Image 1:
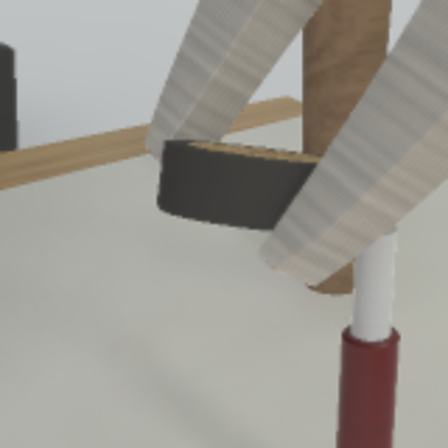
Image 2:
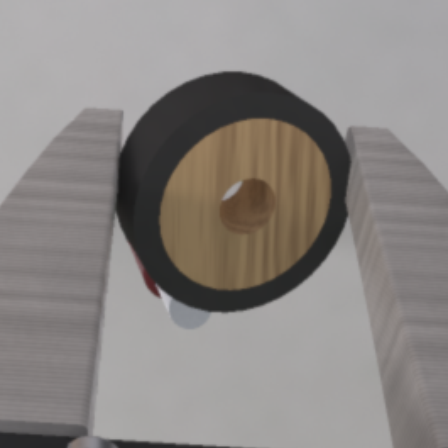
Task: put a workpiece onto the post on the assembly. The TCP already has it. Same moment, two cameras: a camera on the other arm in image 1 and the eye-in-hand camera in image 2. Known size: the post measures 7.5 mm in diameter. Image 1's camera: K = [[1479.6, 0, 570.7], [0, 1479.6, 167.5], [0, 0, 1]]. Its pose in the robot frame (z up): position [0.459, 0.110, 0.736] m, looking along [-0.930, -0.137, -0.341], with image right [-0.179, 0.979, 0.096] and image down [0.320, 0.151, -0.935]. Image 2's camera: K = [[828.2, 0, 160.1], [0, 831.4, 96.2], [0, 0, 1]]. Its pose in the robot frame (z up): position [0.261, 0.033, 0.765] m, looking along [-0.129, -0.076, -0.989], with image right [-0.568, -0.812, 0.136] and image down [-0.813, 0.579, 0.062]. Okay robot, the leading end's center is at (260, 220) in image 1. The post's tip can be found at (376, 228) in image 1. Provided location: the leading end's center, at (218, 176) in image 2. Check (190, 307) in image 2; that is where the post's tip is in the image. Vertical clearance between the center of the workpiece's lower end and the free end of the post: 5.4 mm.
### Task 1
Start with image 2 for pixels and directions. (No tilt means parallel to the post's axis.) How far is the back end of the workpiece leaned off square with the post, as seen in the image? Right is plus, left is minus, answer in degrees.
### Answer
11°
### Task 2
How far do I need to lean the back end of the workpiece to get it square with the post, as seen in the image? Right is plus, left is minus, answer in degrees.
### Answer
-11°
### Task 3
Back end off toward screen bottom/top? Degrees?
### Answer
Toward screen bottom, 14°
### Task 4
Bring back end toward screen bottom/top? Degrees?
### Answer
Toward screen top, 14°
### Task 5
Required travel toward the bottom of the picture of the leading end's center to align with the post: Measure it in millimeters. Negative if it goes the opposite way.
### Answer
23
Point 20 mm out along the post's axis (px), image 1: (382, 127)
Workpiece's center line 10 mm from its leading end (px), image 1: (267, 164)
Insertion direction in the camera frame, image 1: [-0.10, 0.94, 0.34]
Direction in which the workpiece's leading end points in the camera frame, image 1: [-0.14, 0.99, 0.04]
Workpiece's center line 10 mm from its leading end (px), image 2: (242, 201)
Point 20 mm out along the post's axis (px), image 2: (214, 350)
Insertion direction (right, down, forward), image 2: [-0.14, -0.06, 0.99]
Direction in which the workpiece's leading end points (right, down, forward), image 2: [-0.31, -0.30, 0.90]
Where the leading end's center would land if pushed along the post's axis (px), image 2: (211, 171)
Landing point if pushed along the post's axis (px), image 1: (259, 248)
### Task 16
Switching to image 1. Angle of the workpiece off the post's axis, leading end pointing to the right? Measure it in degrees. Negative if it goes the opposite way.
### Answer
-5
